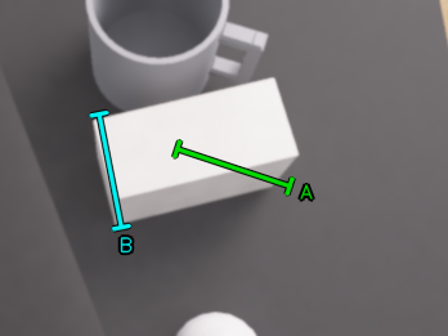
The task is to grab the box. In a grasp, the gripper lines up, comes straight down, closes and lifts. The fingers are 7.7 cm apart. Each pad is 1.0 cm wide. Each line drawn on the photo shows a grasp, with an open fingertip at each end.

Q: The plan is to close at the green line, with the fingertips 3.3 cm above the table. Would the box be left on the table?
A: Yes
